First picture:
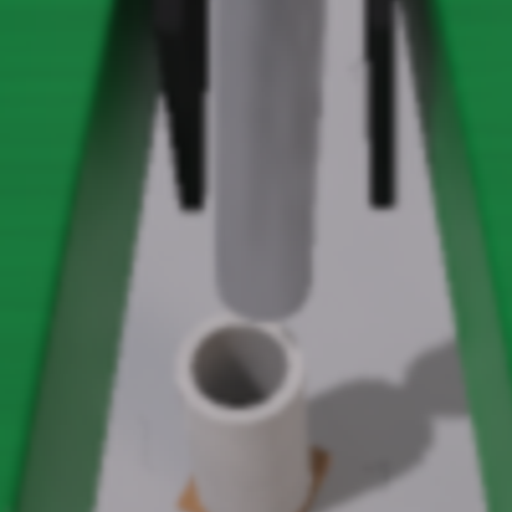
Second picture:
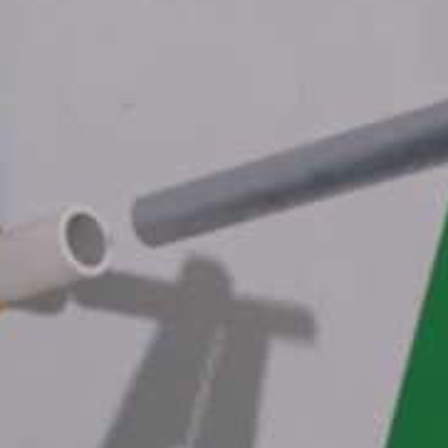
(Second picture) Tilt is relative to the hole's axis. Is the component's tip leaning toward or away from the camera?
It's leaning toward the camera.

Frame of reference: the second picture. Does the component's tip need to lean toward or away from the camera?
It needs to lean away from the camera.

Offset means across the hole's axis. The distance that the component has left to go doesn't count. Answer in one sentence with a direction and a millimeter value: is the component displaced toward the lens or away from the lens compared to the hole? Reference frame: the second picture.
It is displaced 3.9 mm away from the lens.

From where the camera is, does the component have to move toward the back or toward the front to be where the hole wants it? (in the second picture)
front

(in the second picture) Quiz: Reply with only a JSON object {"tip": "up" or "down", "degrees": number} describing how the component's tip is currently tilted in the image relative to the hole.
{"tip": "up", "degrees": 2}
